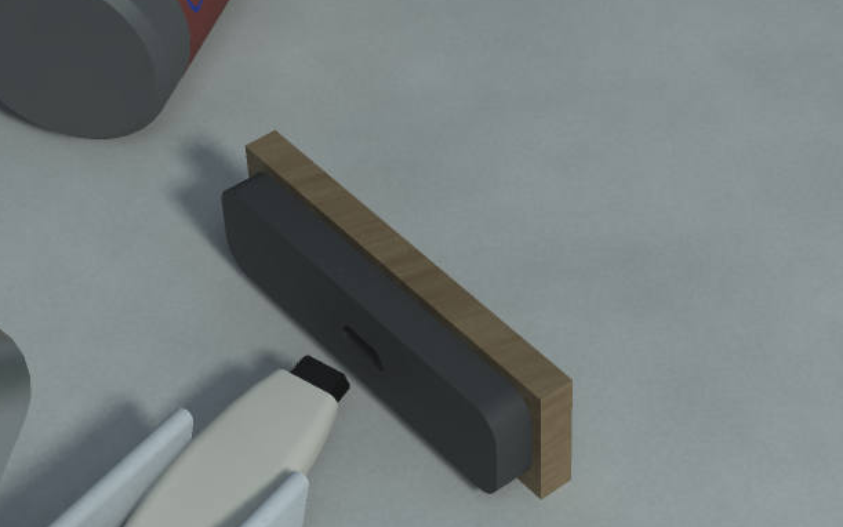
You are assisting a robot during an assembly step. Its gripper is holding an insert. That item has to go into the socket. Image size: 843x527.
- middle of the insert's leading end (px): (325, 368)
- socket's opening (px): (362, 346)
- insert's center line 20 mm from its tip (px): (250, 458)
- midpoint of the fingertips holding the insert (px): (238, 474)
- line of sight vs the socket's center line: 67°
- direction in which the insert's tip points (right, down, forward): [0.50, -0.61, 0.62]
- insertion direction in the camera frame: [0.75, -0.43, 0.50]
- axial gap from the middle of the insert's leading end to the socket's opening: 7.0 mm
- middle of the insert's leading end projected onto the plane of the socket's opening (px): (362, 347)
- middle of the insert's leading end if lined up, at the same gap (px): (325, 367)
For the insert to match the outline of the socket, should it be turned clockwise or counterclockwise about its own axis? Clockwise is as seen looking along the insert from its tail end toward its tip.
counterclockwise
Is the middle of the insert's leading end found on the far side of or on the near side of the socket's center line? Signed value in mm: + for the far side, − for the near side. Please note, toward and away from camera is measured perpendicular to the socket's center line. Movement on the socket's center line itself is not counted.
+0.2
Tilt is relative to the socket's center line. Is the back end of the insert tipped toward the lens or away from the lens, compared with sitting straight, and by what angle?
Toward the lens, 10°
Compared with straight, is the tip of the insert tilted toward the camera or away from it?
The tip is tilted 10° away from the camera.
